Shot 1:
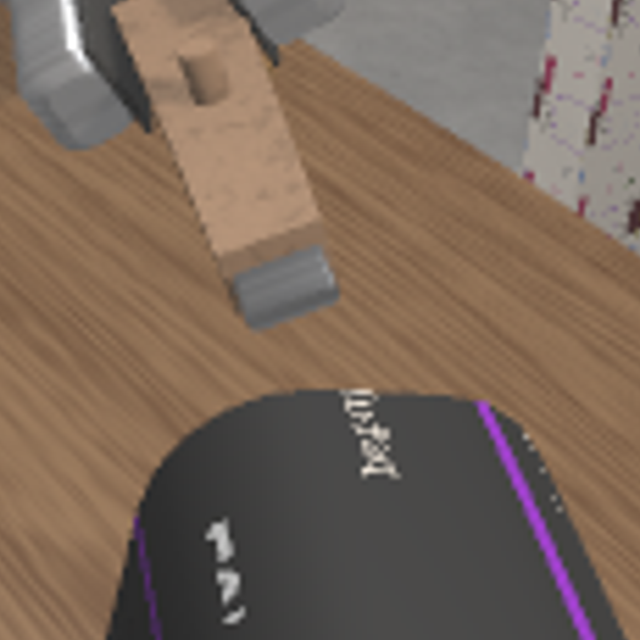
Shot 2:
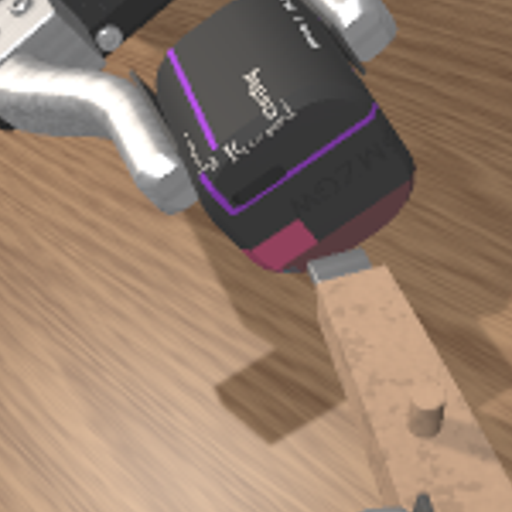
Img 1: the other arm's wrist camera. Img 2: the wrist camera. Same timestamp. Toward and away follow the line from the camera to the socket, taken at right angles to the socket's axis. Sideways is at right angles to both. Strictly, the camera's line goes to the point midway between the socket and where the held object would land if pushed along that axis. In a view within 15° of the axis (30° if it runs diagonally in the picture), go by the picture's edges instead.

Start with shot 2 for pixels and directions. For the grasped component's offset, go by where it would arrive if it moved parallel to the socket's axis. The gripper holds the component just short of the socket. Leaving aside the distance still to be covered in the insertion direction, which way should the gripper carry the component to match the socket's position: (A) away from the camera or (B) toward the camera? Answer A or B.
A
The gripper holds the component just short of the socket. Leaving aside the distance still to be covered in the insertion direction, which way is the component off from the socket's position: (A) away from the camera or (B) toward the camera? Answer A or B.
B
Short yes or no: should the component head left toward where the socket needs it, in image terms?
Yes
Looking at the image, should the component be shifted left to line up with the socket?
Yes
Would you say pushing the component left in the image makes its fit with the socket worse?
No
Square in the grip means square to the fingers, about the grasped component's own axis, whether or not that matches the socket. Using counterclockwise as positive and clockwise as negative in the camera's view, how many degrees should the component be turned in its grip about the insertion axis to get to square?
-12°
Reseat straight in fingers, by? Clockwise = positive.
+12°
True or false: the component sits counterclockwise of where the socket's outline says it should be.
False.
